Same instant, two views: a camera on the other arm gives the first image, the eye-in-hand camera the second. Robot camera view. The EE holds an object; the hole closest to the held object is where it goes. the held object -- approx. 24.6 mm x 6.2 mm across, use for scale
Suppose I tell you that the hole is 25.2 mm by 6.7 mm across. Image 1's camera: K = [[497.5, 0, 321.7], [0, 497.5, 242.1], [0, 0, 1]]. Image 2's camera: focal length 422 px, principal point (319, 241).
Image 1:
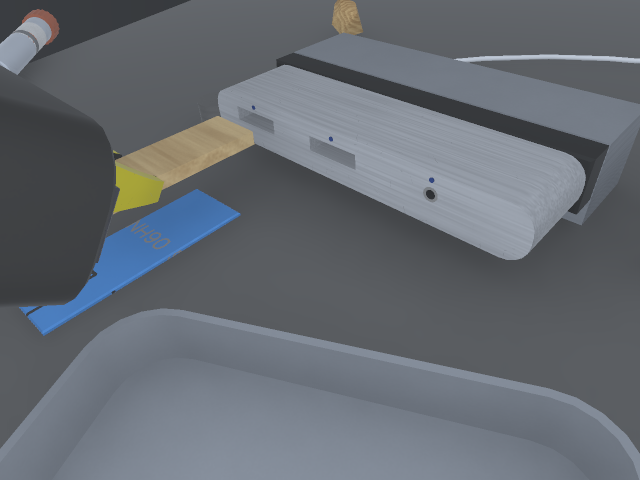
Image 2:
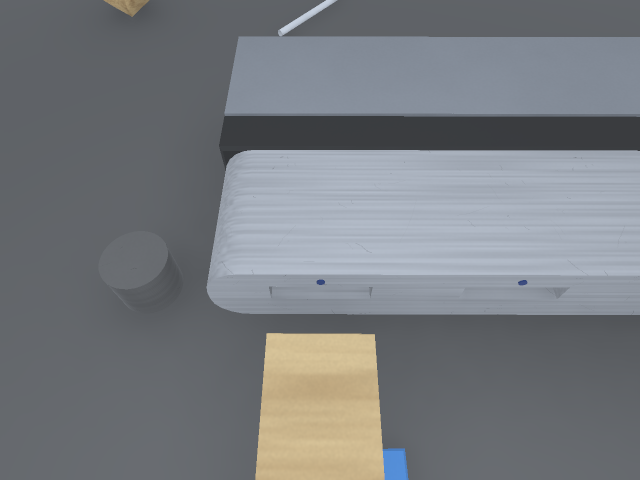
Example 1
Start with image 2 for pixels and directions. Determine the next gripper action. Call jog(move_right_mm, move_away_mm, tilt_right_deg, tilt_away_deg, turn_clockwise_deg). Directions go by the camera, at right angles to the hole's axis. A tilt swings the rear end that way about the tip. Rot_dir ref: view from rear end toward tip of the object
jog(0.0, -0.1, 0, 0, 0)

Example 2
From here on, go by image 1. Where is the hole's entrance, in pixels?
(255, 120)

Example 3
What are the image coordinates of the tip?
(236, 129)

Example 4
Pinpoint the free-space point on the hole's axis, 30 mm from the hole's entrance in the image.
(202, 144)

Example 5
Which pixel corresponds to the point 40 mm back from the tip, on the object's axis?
(158, 165)

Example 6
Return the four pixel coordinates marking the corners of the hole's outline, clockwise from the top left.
(237, 106), (273, 120), (274, 134), (239, 119)

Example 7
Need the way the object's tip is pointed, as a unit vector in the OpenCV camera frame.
[0.69, -0.48, 0.54]

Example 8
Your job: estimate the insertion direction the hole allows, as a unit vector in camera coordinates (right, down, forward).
[0.69, -0.49, 0.54]

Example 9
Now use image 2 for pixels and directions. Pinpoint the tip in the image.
(320, 337)

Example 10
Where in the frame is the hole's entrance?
(320, 293)

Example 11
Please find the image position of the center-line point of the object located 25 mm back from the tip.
(320, 457)

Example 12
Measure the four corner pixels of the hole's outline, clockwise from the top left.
(268, 286), (372, 287), (370, 298), (271, 298)

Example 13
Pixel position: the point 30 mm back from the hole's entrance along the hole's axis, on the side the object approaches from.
(320, 422)

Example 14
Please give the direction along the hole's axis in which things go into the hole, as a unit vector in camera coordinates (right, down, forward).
[0.00, -0.84, 0.54]

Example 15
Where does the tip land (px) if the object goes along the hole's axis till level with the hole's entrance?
(320, 293)

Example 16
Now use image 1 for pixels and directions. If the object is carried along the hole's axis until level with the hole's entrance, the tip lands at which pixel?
(255, 120)

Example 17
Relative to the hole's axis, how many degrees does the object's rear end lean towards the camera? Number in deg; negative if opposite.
0
